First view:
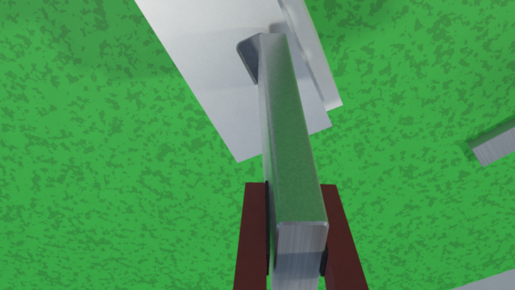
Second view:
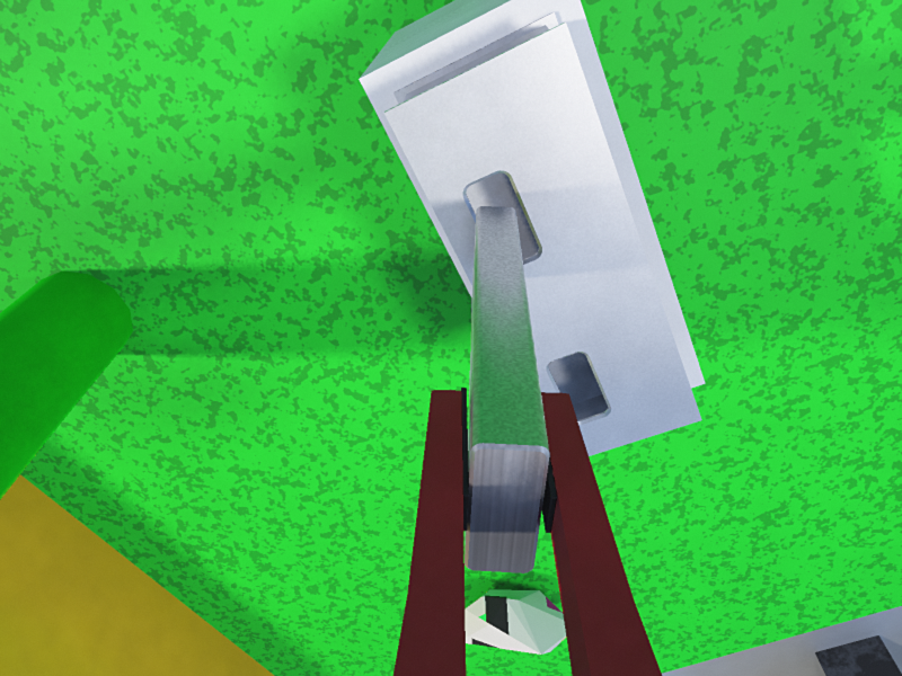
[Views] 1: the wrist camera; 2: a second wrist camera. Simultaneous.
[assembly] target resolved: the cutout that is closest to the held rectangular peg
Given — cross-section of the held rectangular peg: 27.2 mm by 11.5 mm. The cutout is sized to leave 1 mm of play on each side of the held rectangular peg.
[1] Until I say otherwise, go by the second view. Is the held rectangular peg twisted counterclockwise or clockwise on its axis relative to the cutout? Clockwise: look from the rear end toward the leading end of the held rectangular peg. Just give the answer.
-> Clockwise

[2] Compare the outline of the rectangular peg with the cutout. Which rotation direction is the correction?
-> Counterclockwise

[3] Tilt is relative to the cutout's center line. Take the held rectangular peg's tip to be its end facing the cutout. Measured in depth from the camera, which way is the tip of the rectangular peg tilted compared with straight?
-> Away from the camera

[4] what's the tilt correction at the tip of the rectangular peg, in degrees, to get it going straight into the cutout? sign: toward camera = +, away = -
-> +2°

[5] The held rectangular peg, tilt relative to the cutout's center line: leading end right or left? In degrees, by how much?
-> Right, 1 deg

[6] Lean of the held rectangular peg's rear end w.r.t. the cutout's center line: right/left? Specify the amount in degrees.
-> Left, 1 deg

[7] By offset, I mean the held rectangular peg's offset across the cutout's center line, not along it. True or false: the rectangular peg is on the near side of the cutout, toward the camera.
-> False

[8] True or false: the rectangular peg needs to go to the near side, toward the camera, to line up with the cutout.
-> True

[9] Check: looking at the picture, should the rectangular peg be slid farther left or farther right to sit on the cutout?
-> Farther right
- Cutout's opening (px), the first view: (264,67)
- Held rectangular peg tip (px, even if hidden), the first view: (271,62)
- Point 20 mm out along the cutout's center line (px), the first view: (265,87)
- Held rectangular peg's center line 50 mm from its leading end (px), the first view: (280,127)
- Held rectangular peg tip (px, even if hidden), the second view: (493,249)
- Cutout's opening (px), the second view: (503,222)
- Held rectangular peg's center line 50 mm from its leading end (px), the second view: (496,333)
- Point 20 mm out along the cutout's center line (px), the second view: (507,250)
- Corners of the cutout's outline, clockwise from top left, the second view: (463,189), (505,170), (541,254), (501,270)
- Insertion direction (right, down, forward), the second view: [0.02, -0.53, 0.85]
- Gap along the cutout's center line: 8 mm
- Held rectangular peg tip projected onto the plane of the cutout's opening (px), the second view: (492,239)
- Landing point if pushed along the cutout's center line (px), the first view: (271,55)
